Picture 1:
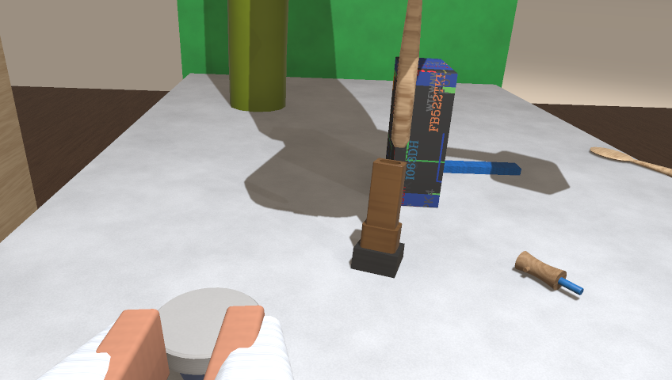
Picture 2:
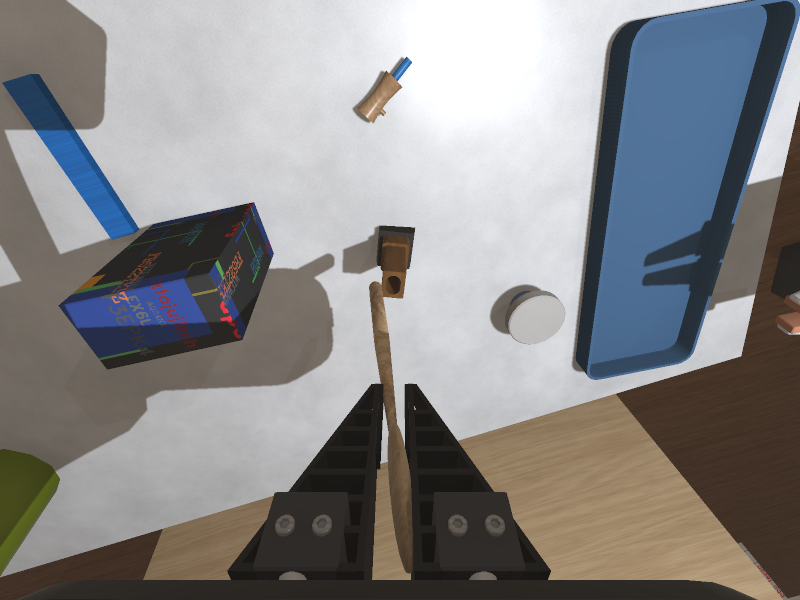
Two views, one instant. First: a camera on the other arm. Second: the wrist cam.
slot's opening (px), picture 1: (390, 161)
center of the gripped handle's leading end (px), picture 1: (399, 146)
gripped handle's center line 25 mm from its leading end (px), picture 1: (404, 102)
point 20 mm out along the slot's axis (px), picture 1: (394, 125)
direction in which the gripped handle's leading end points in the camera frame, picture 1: [-0.05, 0.92, 0.39]
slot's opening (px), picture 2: (393, 285)
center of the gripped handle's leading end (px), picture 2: (374, 286)
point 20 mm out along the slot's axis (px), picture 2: (392, 303)
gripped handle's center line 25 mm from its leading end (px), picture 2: (378, 311)
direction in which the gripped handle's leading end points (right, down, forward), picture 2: [-0.11, -0.51, 0.85]
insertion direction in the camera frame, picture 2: [0.01, -0.50, 0.86]
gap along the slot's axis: 7 mm
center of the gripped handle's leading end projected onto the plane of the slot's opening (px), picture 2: (375, 279)
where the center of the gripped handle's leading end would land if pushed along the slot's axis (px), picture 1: (397, 159)

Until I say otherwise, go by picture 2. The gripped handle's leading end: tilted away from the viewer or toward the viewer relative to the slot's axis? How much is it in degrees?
0 deg

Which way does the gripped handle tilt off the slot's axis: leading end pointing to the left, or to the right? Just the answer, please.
left

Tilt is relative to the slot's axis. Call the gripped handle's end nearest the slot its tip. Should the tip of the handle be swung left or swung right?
It should be swung right.

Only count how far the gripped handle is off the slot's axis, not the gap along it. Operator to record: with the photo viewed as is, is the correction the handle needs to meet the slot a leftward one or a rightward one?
Rightward

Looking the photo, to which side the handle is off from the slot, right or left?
Left

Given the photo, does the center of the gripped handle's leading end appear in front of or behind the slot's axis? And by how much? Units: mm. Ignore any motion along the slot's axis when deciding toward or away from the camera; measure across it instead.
2 mm in front

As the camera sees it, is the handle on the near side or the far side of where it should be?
the near side

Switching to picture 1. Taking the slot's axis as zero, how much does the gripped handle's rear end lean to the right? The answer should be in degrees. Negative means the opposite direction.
-1

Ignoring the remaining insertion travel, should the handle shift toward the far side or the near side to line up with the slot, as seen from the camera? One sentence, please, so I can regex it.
It should shift toward the near side.

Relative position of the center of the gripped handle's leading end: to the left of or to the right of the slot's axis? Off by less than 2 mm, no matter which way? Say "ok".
right

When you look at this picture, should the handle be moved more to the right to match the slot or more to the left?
left
